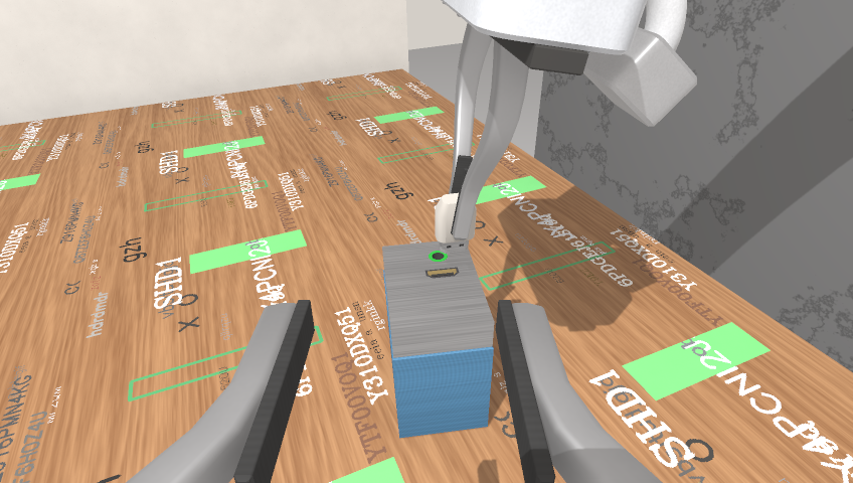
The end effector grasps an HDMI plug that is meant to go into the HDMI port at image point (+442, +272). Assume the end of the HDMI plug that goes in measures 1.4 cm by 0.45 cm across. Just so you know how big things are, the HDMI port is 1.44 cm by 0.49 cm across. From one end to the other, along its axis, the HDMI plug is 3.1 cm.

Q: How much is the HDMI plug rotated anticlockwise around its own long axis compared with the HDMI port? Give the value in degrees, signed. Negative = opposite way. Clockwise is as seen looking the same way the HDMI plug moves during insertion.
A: +3.0

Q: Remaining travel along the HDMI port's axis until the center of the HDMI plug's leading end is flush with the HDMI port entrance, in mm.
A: 12 mm

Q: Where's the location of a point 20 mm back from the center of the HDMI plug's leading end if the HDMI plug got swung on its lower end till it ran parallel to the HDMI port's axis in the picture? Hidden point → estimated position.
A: [454, 213]

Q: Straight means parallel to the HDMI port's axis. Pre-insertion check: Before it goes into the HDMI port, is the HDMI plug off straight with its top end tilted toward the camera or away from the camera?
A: Its top end is tilted 7.5° toward the camera.

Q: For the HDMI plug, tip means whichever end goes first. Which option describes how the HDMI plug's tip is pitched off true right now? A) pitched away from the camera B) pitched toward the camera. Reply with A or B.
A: A

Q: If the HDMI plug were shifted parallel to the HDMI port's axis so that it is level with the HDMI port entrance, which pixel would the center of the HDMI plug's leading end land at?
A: [453, 269]

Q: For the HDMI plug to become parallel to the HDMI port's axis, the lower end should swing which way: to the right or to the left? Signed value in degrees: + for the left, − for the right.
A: -1.4

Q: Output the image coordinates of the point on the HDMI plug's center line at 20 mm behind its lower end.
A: [455, 217]

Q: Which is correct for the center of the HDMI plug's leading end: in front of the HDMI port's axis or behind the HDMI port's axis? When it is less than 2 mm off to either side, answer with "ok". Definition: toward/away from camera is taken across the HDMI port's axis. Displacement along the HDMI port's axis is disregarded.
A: behind

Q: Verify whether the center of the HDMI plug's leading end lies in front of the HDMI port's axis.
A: no

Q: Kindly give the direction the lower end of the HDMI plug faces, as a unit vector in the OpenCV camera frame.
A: [0.01, 0.74, 0.67]

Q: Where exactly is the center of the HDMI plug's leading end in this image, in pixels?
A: [453, 249]

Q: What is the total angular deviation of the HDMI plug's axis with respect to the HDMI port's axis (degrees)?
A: 7.6
